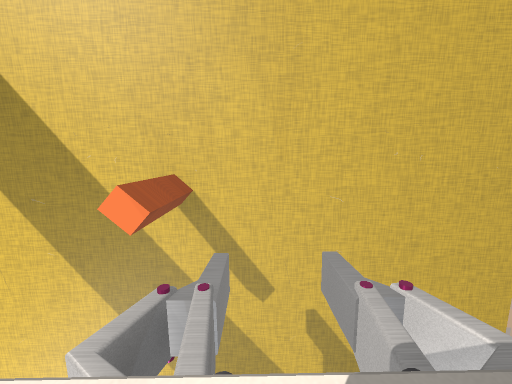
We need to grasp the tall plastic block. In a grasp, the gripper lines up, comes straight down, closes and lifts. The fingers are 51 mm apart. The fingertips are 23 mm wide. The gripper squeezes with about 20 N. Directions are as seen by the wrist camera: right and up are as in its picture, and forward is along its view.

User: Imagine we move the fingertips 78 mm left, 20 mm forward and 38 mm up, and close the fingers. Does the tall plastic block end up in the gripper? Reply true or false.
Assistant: true

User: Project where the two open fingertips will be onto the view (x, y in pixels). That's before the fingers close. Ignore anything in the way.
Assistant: (111, 202) and (191, 201)

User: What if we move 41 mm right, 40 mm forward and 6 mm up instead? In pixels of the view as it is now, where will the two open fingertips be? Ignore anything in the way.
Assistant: (291, 244) and (360, 243)

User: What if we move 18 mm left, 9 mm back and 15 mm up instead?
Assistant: (191, 249) and (290, 247)
